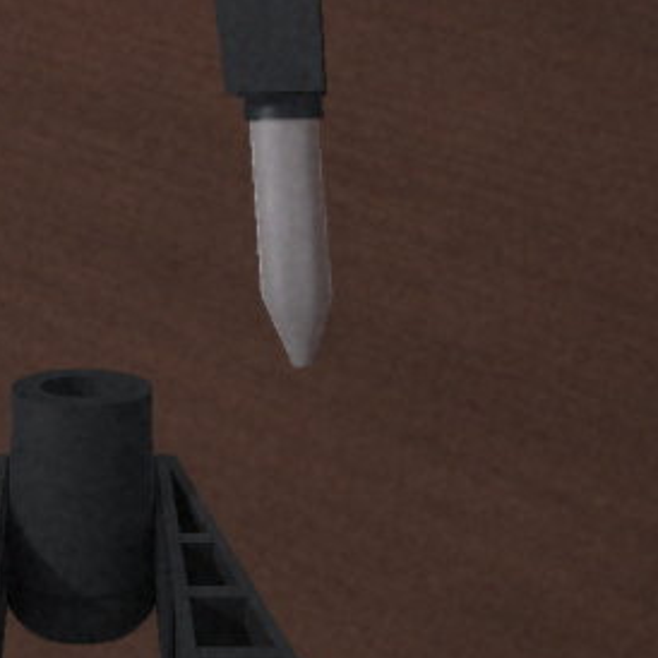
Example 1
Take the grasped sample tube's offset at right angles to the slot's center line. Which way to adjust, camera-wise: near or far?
Far.

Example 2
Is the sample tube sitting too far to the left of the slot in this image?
No

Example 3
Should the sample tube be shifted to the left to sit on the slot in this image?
Yes
